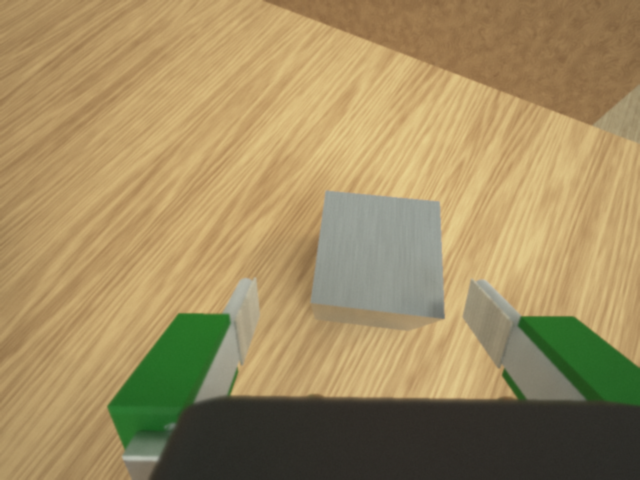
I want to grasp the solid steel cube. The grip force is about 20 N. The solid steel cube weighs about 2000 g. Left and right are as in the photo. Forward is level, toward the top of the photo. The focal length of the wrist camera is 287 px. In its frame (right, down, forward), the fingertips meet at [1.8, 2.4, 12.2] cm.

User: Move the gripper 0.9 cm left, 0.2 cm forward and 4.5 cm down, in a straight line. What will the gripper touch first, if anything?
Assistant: The solid steel cube

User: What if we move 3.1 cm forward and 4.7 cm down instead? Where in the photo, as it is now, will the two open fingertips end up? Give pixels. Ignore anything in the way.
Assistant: [278, 261] and [421, 262]

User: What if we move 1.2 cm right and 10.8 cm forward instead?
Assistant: [295, 107] and [450, 106]

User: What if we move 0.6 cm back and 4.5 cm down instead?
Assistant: [274, 323] and [432, 324]

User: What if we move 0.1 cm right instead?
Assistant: [261, 296] and [469, 298]

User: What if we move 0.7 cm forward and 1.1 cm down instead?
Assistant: [264, 285] and [452, 286]

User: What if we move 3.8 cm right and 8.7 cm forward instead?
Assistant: [341, 136] and [506, 135]

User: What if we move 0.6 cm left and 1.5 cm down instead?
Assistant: [251, 303] and [437, 304]

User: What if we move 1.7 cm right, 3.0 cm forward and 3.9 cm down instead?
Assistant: [305, 258] and [455, 259]
